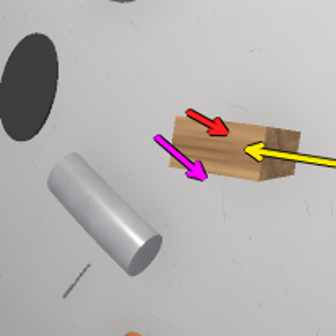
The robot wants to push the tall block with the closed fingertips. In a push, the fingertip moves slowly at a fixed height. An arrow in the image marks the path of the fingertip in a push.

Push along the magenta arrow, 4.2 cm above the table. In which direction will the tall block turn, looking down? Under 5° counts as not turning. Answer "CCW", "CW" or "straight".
CCW
